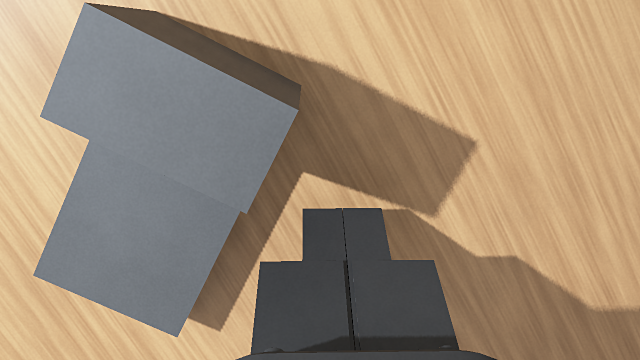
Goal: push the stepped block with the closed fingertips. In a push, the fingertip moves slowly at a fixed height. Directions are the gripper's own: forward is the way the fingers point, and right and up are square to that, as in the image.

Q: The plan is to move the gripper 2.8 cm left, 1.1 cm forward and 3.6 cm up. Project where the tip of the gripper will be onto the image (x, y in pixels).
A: (247, 106)

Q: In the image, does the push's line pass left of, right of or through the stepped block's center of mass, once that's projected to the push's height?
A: Right of it

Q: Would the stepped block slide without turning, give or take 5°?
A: No.

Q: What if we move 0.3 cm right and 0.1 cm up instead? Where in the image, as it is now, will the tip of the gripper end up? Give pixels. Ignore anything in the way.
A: (352, 224)

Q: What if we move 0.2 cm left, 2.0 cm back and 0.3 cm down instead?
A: (336, 278)
